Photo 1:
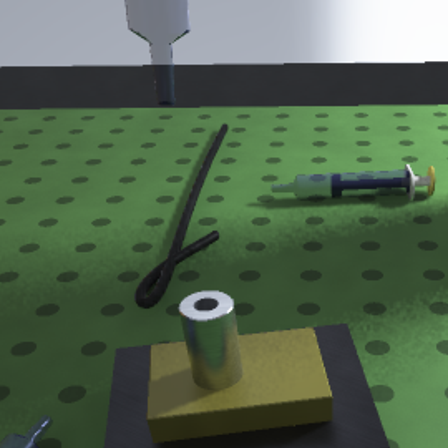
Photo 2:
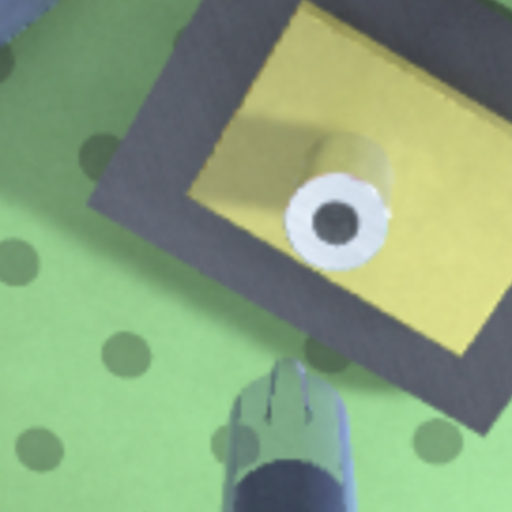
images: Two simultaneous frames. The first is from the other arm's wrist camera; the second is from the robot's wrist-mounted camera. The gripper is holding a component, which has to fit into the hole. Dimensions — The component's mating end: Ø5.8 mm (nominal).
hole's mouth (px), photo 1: (206, 304)
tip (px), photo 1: (166, 103)
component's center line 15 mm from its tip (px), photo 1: (160, 40)
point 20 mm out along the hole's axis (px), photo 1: (197, 252)
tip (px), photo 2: (287, 372)
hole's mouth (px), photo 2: (335, 223)
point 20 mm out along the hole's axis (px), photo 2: (327, 258)
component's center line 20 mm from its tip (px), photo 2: (288, 435)
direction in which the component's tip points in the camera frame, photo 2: [-0.01, -0.28, 0.96]
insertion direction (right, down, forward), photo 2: [0.09, -0.29, 0.95]
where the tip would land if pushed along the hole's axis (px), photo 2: (323, 228)
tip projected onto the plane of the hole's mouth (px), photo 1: (202, 308)
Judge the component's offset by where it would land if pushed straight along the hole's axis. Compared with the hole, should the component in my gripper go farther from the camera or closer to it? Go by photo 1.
It should go farther from the camera.
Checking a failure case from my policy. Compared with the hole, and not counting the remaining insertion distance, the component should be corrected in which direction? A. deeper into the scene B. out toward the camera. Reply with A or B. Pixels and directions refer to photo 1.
A
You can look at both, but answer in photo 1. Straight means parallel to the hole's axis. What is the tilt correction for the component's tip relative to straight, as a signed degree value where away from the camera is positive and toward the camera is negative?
+3°
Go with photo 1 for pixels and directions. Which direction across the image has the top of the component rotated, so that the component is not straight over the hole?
Right
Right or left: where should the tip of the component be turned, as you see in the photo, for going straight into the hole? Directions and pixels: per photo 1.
right
